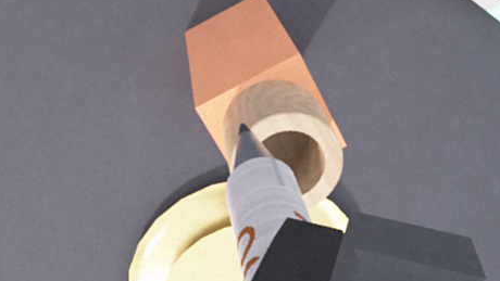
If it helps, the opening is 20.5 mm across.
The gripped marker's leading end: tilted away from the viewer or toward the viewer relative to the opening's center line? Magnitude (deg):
3° toward
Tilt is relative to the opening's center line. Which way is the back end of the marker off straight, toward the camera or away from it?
Away from the camera, by 3°.
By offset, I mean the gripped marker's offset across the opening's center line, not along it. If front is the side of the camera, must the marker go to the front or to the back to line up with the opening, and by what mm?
To the back, 15.3 mm.
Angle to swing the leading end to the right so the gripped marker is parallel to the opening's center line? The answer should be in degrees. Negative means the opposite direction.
0
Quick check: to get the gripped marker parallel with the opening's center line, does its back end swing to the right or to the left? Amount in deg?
0°
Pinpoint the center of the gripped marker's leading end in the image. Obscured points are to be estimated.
[242, 125]
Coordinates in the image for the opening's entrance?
[287, 165]
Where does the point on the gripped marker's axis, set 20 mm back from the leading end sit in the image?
[253, 163]
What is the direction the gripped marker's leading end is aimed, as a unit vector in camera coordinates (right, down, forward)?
[-0.15, -0.45, 0.88]
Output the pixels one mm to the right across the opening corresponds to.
3.8
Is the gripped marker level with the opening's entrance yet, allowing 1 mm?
Yes
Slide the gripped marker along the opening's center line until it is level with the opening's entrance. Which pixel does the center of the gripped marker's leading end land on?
[242, 125]
